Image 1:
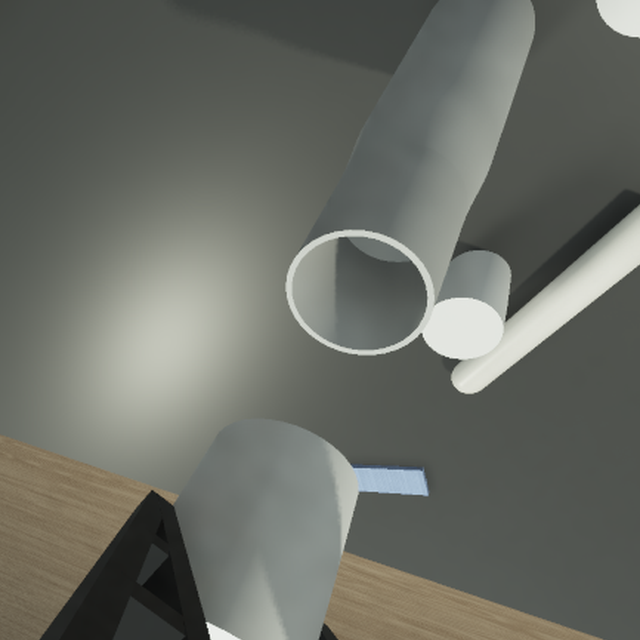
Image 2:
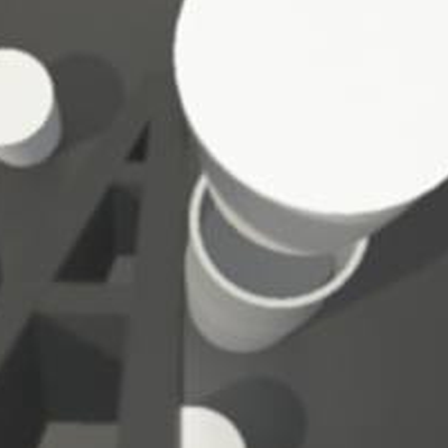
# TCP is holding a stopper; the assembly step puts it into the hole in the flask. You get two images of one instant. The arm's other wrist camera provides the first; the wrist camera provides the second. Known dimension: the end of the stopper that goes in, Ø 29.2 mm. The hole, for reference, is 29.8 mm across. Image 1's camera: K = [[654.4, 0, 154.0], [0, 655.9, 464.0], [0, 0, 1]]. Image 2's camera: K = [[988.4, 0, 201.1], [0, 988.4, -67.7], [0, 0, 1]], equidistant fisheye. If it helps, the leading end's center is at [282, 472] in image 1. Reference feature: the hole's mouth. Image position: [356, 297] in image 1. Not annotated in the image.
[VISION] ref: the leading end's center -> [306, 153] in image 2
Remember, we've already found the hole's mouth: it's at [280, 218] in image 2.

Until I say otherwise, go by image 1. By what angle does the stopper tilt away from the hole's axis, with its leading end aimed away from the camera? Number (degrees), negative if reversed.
-1

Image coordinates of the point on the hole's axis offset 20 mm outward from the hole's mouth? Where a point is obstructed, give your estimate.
[330, 354]

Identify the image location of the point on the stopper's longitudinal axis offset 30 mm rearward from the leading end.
[218, 617]

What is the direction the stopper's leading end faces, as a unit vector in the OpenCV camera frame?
[0.43, -0.74, 0.52]

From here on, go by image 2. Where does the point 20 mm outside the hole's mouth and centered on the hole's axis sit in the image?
[290, 197]

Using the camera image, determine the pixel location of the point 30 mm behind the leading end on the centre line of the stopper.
[331, 77]

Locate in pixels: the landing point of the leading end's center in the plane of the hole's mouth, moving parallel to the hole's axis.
[276, 223]

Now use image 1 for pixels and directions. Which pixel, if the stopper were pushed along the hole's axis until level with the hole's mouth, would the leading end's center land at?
[361, 297]
